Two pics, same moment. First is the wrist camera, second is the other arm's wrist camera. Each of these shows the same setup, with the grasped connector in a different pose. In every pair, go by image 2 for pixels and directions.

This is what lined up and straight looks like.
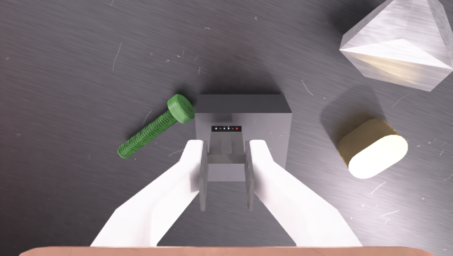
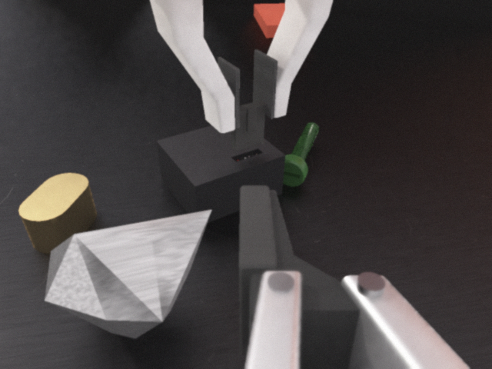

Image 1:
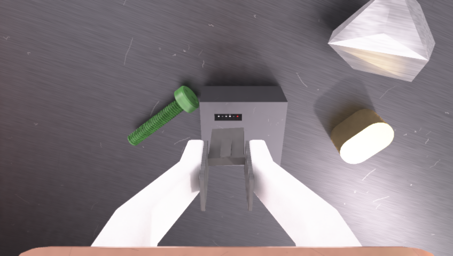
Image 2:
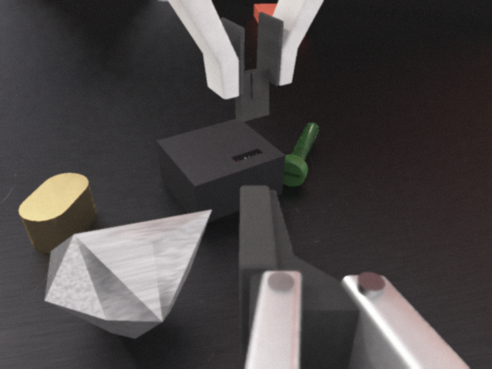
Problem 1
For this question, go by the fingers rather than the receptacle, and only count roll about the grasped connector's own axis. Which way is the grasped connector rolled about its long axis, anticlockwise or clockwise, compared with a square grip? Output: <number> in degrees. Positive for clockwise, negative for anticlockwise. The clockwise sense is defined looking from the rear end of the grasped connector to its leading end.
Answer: -5.9

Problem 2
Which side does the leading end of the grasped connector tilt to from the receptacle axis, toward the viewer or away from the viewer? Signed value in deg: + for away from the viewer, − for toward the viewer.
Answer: -10.2

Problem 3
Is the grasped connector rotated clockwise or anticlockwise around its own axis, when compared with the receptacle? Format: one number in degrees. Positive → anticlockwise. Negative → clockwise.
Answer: 5.6

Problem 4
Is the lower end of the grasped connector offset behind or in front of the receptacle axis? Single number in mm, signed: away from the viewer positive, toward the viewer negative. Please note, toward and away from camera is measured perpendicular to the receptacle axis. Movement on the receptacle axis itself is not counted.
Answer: -3.6

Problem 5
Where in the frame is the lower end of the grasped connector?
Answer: [252, 117]

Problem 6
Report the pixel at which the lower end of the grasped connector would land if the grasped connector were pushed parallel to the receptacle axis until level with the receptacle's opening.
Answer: [251, 158]

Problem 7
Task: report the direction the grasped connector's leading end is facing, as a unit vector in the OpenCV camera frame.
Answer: [0.04, 0.89, 0.45]

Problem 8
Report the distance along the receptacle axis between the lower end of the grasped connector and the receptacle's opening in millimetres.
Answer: 25.5 mm

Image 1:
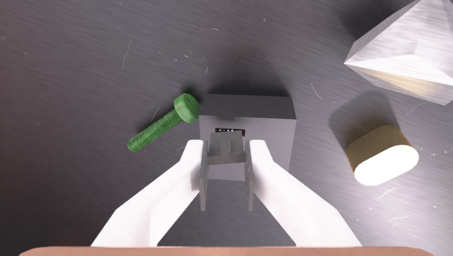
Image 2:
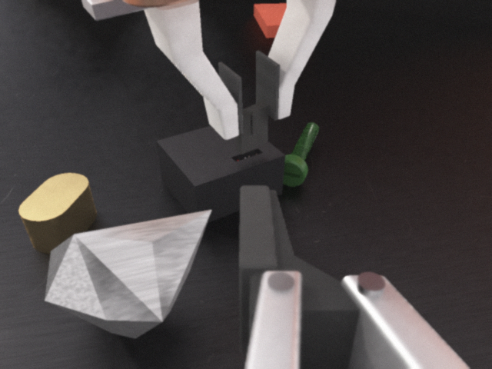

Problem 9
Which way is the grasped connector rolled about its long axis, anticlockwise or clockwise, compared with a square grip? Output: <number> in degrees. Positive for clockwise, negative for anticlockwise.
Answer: -6.0

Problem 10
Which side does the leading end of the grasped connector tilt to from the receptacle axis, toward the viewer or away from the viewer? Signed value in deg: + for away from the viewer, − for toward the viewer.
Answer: 6.4

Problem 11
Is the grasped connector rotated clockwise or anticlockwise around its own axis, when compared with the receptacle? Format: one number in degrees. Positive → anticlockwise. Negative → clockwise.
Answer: 6.0

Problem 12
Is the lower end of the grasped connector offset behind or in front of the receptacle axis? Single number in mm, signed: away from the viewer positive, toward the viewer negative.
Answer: -1.3

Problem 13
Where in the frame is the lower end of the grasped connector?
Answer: [252, 146]

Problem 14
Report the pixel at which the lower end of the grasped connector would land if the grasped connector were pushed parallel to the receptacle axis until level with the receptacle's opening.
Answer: [251, 156]

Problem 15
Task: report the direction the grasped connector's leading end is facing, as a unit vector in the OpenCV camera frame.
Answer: [0.03, 0.72, 0.69]

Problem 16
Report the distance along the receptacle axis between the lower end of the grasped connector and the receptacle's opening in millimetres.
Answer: 6.7 mm

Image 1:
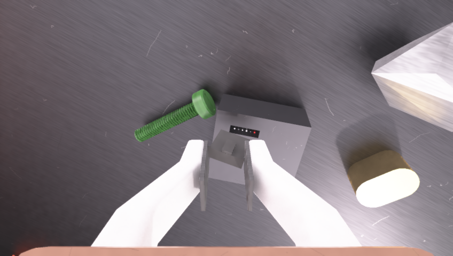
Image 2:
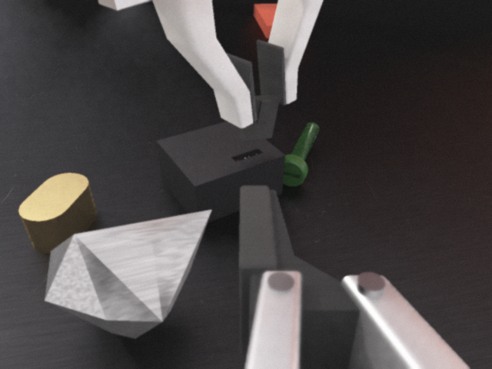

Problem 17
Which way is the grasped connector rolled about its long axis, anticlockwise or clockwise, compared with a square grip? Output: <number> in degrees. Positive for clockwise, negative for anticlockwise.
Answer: 15.0

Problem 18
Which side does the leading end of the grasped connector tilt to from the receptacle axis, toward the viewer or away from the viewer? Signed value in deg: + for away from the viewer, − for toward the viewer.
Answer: -2.7

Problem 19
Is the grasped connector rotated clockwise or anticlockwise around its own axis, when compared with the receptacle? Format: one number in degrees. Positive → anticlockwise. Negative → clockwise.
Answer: -5.5

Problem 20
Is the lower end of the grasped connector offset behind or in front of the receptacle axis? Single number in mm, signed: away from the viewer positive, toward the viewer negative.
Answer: 2.9

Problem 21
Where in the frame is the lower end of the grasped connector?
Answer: [255, 137]

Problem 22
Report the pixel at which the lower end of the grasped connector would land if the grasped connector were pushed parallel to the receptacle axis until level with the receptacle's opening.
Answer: [255, 152]

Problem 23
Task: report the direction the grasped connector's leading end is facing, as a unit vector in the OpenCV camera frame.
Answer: [-0.14, 0.81, 0.57]

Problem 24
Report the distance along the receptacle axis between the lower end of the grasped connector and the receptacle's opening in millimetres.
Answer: 9.7 mm

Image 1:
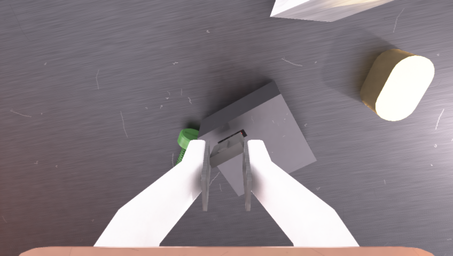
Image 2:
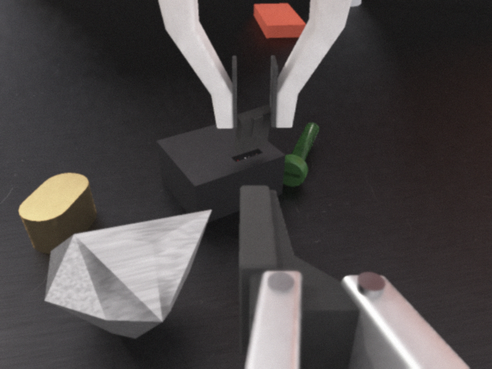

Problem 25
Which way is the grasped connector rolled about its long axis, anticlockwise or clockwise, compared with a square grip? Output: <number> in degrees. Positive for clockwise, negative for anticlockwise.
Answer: -30.0

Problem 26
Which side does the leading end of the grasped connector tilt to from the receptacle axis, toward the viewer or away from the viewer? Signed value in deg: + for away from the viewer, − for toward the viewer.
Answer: 12.2

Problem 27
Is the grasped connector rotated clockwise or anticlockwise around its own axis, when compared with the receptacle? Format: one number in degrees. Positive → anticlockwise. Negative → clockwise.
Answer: -0.2

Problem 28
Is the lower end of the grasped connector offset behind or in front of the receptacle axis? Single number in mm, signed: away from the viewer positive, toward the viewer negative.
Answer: -0.9

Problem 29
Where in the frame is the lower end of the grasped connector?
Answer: [250, 146]

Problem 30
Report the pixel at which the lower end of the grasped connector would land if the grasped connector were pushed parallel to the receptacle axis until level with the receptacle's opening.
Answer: [250, 155]

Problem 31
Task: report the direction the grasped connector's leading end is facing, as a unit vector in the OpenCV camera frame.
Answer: [-0.08, 0.64, 0.76]

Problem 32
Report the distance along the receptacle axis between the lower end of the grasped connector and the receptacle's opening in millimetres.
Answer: 6.2 mm

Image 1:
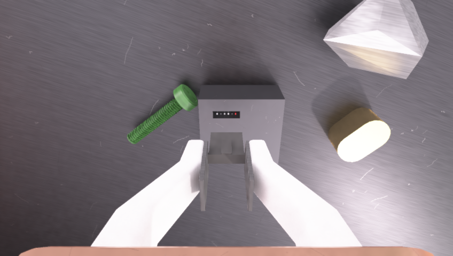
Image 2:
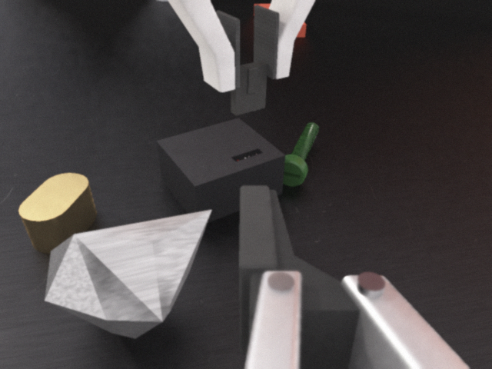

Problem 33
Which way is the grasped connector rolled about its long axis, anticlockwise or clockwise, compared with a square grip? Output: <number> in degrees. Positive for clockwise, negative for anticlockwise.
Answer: 0.0

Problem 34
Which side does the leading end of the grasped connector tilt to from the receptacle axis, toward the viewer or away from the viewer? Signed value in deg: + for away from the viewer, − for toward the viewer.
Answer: 0.0

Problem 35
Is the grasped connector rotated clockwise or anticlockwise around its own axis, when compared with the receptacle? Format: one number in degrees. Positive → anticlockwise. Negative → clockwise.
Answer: 0.0

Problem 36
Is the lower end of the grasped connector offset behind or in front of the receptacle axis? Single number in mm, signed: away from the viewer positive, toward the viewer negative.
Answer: 0.0

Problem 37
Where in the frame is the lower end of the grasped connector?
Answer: [248, 110]

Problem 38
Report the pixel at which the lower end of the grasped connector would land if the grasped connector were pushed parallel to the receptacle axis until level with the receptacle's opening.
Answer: [247, 155]

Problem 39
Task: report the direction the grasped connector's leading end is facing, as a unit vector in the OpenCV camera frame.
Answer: [-0.01, 0.79, 0.61]

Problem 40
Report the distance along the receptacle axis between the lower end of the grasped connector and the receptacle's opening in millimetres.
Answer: 27.9 mm
